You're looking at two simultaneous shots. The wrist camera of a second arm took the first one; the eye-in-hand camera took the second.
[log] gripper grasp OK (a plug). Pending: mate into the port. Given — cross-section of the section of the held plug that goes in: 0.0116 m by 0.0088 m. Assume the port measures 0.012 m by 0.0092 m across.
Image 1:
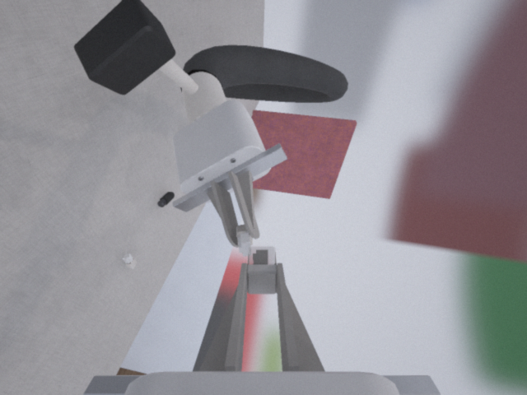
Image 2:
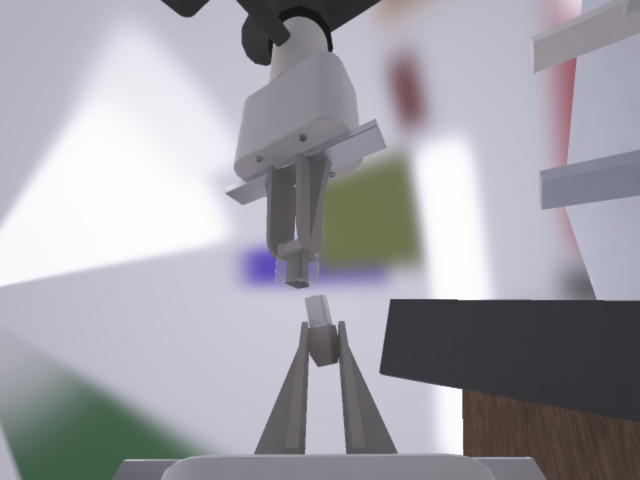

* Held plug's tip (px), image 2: (315, 297)
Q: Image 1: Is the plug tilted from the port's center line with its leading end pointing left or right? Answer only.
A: Right
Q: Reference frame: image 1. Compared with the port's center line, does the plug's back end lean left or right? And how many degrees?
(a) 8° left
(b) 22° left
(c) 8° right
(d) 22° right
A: a
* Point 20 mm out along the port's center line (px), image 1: (262, 240)
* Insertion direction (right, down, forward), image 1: [0.00, 0.45, -0.89]
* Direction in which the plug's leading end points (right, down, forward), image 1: [0.15, 0.35, -0.92]
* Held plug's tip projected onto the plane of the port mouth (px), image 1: (245, 257)
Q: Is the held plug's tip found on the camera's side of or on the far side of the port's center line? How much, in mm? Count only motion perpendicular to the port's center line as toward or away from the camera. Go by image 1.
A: 1 mm to the far side
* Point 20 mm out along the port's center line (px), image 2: (296, 321)
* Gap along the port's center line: 9 mm
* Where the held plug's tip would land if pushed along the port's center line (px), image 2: (315, 281)
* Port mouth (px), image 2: (297, 284)
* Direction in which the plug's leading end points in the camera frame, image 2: [-0.19, -0.90, 0.40]
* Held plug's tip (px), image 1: (246, 249)
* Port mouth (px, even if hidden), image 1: (262, 257)
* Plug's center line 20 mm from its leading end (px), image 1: (244, 236)
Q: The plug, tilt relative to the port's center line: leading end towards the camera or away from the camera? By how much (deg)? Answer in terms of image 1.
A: 6° towards
